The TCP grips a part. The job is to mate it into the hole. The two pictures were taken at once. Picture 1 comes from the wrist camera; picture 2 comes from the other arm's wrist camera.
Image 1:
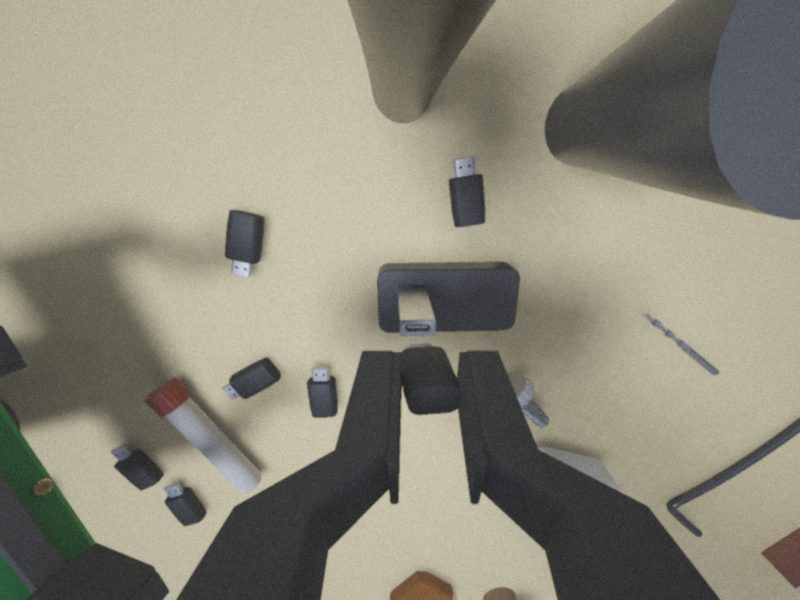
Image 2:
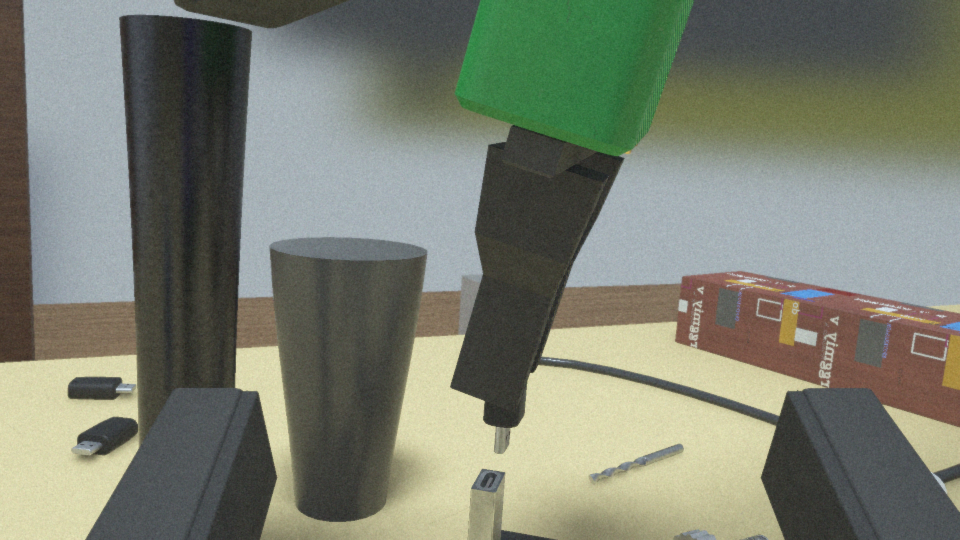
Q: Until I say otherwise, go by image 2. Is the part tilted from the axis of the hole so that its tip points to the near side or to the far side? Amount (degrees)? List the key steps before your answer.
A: If it were straight, the part would be seen about 68° from end-on
It's seen about 71° from end-on
Its back end leans 71 - 68 = 3° to the far side, so its tip points to the near side
So: 3 deg to the near side

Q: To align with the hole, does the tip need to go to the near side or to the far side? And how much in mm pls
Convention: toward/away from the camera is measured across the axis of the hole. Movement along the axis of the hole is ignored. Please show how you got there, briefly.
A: Image 2: tip at (501, 448), hole at (488, 480)
Image 1: tip at (418, 347), hole at (417, 327)
Let g be the gap along the axis, d the offset away from image 2's camera, and s the offset to the right in image 2
s ≈ 2.5 mm
In image 2 it looks 7.3 mm out along the axis: 0.91 g + 0.42 d = 7.3
In image 1 it looks -0.6 mm across the axis (right is positive): 1.0 d + 0.03 s = -0.6
Solving: g = 8.3 mm, d = -0.7 mm
So: 0.7 mm to the far side
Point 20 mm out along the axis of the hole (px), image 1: (422, 359)
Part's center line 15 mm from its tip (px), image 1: (426, 373)
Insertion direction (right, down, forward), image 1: [-0.05, -0.35, 0.94]
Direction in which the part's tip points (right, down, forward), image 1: [-0.12, -0.34, 0.93]
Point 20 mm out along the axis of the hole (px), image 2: (494, 398)
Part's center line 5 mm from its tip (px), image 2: (503, 427)
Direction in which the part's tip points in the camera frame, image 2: [-0.08, 0.99, 0.10]
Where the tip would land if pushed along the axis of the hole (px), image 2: (499, 482)
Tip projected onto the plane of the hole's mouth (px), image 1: (417, 334)
